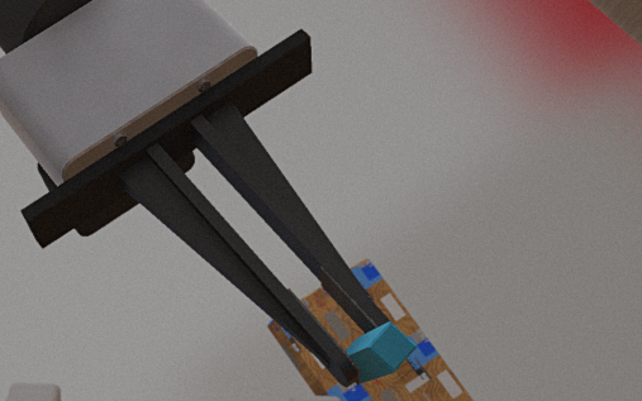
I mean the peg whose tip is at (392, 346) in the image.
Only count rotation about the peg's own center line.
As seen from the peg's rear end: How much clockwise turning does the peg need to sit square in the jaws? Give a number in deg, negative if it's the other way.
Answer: -12
